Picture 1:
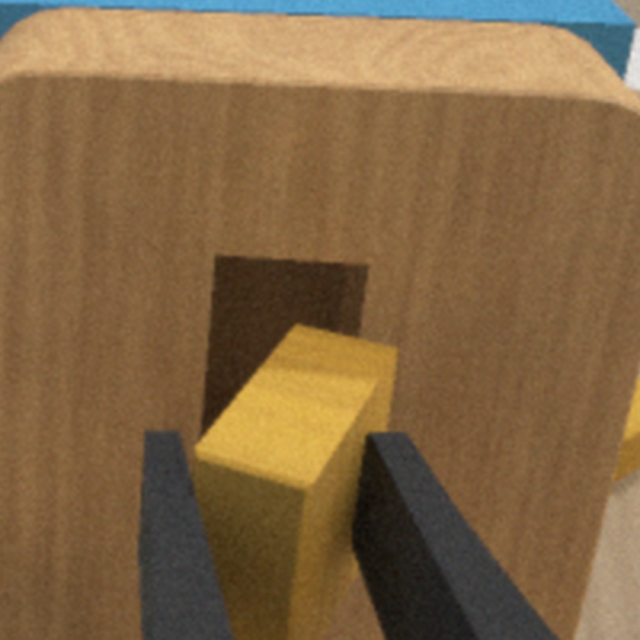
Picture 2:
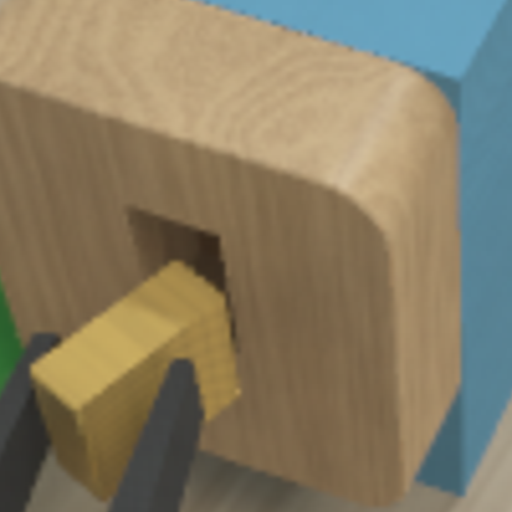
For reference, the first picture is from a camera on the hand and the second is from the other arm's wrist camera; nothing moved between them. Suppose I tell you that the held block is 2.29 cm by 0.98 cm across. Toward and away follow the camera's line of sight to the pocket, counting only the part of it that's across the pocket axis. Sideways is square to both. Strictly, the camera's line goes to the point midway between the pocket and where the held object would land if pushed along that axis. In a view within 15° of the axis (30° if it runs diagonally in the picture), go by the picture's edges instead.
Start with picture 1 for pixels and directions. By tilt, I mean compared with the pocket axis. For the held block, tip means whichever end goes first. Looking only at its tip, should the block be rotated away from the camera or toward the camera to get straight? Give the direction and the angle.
Toward the camera, 5°
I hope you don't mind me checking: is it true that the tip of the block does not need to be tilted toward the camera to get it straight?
No
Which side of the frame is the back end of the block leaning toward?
Left
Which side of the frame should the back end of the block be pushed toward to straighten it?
Right
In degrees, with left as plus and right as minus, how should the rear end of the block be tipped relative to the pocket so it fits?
-20°
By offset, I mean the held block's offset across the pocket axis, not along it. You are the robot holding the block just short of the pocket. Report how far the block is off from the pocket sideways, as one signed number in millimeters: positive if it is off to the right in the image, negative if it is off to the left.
+5 mm
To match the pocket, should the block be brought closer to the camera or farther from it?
Closer
